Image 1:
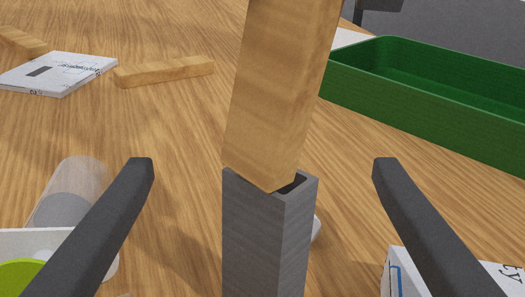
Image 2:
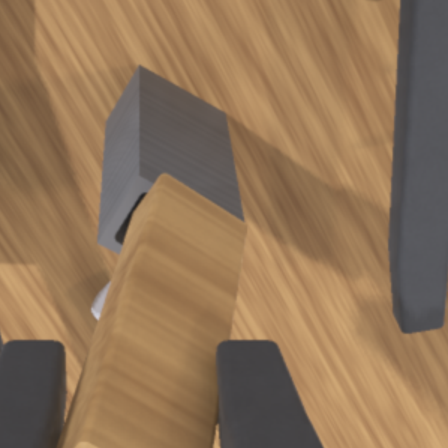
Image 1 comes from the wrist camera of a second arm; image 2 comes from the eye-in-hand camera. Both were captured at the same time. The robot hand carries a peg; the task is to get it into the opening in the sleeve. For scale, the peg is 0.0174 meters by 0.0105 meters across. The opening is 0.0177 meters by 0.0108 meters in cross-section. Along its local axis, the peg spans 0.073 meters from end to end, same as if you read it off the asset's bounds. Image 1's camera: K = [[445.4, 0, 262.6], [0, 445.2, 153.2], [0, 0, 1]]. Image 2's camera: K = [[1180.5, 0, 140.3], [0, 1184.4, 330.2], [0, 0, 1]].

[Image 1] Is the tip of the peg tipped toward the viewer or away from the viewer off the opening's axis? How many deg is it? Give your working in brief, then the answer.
Tip at (255, 174)
30 mm back along its center line: (281, 61)
If it were straight, that would be at (260, 60)
The difference has a component of 1.4 px away from the viewer
At about 1.48 px/mm, that's 1.4 / 1.48 = 0.9 mm
Its back end leans asin(0.9 / 30) = 2° that way, so its tip points toward the viewer
Final answer: 2° toward
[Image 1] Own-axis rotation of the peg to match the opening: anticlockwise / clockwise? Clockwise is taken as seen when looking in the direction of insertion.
Anticlockwise
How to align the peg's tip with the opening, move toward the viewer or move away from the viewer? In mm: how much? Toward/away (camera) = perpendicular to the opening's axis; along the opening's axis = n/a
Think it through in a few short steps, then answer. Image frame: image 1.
Image 1: tip at (255, 174), opening at (270, 173)
Image 2: tip at (190, 218), opening at (171, 238)
Let g be the gap along the axis, d the offset away from image 1's camera, and s the offset to the right in image 1
s ≈ -3.8 mm
In image 1 it looks -0.4 mm out along the axis: 0.84 g + 0.54 d + 0.01 s = -0.4
In image 2 it looks -3.2 mm out along the axis: 0.44 g + 0.89 d + 0.07 s = -3.2
Solving: g = 2.5 mm, d = -4.5 mm
Final answer: 4.5 mm away
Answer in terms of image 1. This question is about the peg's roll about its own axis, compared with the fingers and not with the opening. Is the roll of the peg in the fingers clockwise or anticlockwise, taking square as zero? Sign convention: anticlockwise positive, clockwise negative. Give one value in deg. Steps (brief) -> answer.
Across its tip, its midline runs from (234, 160) to (278, 188)
Square in the fingers, that would run from (226, 166) to (284, 181)
So it's rolled about 31° clockwise
Final answer: -31
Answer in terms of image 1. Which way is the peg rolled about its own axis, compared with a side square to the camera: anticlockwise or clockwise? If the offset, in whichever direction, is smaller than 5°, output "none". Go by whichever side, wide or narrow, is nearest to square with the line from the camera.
Clockwise
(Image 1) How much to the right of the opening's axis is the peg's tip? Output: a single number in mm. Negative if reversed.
-3.8
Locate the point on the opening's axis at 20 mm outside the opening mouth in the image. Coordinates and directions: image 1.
(274, 104)
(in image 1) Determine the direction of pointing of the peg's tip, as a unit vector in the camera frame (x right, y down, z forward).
[-0.20, 0.86, 0.47]
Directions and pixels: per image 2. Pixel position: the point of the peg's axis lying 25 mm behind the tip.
(171, 296)
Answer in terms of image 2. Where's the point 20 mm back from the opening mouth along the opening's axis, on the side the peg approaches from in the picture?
(174, 294)
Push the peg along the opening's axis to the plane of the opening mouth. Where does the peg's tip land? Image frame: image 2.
(190, 212)
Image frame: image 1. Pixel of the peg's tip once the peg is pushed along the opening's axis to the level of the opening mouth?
(255, 182)
